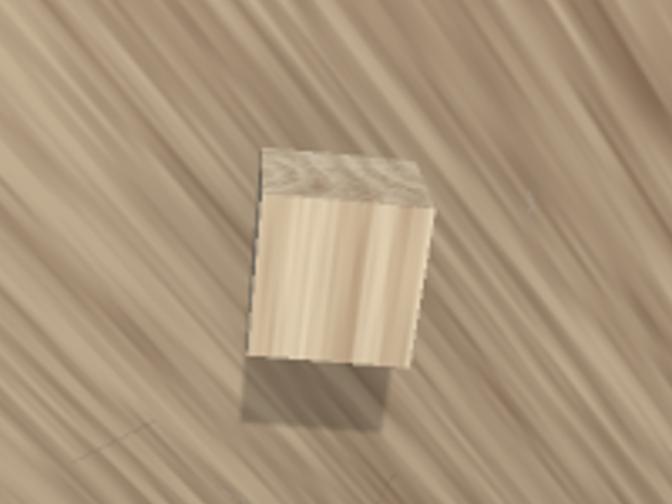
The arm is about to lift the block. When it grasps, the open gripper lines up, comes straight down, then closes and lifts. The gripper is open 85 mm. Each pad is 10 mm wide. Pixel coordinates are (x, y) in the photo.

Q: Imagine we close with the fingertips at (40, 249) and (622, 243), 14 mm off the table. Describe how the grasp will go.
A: It's held firmly, and lifts cleanly.
